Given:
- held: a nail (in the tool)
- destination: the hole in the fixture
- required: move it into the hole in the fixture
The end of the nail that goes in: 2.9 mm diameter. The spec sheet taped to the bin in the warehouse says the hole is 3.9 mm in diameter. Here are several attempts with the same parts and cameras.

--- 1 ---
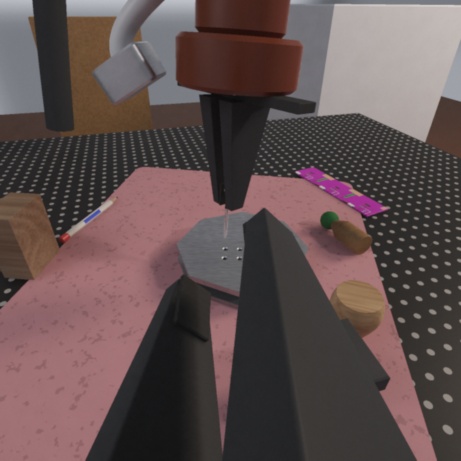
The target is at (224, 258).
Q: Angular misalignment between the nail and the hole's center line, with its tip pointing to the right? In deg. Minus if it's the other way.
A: -4
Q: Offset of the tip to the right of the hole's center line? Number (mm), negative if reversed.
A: +0.2
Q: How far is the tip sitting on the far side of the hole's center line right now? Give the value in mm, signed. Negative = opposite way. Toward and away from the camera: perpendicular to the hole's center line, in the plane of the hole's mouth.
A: -1.5

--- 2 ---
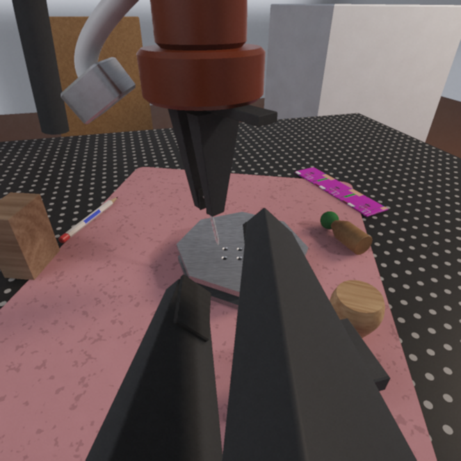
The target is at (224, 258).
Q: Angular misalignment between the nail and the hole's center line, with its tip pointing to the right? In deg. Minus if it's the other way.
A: +12
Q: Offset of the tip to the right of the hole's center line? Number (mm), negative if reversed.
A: -5.2
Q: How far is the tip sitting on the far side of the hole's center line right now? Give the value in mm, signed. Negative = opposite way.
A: -4.8

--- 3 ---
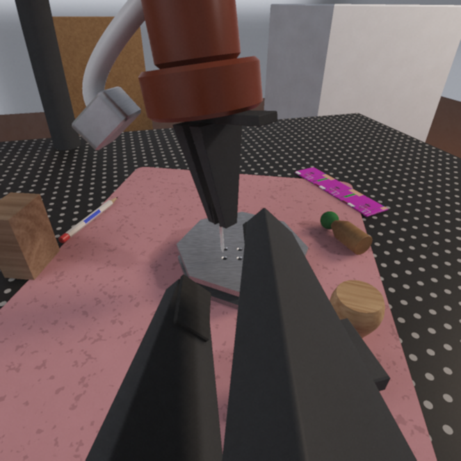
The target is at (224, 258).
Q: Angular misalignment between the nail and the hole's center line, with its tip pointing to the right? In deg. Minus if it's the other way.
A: +3
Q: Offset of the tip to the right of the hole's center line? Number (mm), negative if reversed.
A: -1.6
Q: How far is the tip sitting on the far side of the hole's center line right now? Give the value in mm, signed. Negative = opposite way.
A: -1.6

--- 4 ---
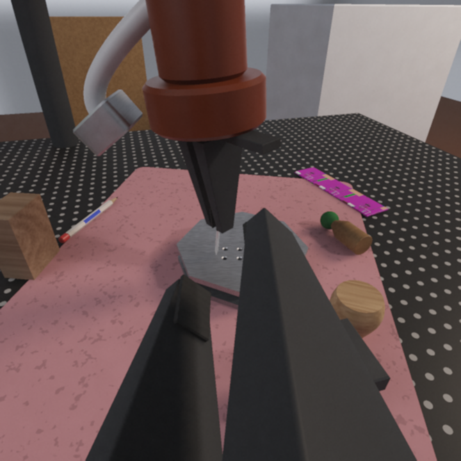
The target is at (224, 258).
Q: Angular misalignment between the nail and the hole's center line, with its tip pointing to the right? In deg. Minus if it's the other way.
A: -5
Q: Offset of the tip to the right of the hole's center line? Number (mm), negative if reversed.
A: -7.5
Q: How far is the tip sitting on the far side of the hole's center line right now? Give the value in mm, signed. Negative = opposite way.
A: +4.6

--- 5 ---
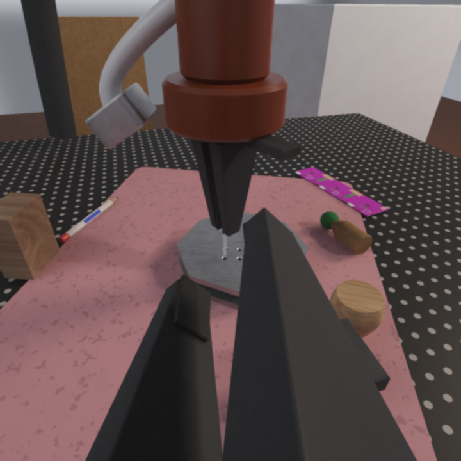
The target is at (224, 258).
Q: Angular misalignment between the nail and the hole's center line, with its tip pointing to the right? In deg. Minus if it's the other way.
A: 0
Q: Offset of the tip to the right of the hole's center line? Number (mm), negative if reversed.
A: 0.0
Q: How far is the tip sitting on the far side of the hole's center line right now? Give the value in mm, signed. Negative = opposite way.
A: 0.0

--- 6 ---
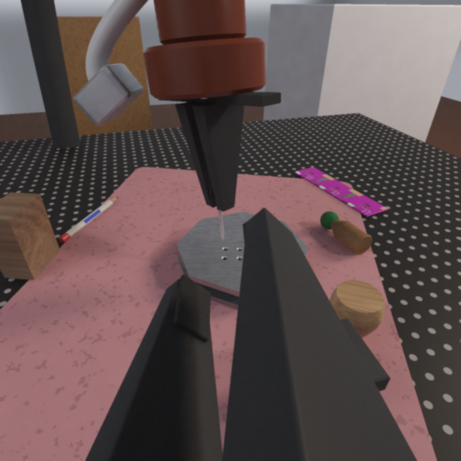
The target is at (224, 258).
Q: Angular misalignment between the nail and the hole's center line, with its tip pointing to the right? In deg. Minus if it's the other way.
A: +5
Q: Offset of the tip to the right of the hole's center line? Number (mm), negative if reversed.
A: -1.5
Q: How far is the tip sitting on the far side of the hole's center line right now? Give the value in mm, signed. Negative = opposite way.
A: +2.5

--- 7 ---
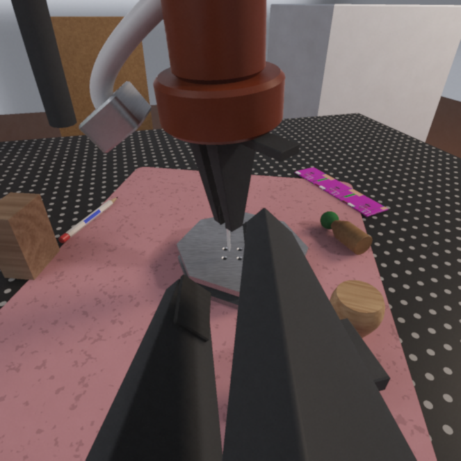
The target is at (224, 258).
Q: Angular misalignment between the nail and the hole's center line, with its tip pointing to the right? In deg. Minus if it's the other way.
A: +3
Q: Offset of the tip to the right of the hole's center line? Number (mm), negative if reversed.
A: +4.1
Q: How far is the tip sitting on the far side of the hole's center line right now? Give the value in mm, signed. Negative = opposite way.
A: +3.6
